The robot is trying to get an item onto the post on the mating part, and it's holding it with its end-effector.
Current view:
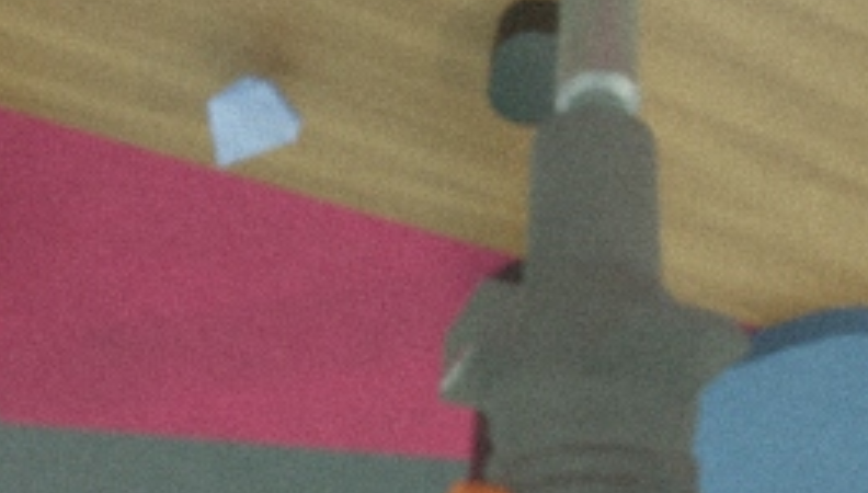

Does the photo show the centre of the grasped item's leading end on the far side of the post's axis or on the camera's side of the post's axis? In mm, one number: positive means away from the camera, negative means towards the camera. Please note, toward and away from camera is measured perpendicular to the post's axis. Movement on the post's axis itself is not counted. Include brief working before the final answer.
Leading end at (593, 147), post at (598, 111)
Gap along the axis ≈ 6.1 mm
Pushed straight on, it lands at (594, 106)
Its miss has a component of 4.8 px towards the camera
Scale that way ≈ 6.8 px/mm
Offset = 4.8 / 6.8 = 0.7 mm
Answer: -0.7
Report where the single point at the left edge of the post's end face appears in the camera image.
(566, 111)
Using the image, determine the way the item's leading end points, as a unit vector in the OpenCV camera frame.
[0.01, -0.83, 0.55]
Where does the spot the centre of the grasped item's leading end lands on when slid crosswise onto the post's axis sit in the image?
(597, 152)
